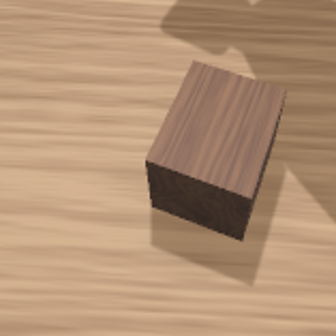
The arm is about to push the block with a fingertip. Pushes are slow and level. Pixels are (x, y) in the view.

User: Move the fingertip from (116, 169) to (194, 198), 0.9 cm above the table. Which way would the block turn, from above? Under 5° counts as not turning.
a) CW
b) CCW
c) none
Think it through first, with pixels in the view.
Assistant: In the view, it goes mostly right.
The center of mass is at (217, 149). Projected to the push's height, it's at (216, 164).
The push's line passes below the center of mass.
Pushing right, below the center of mass, turns it counterclockwise.
Answer: b
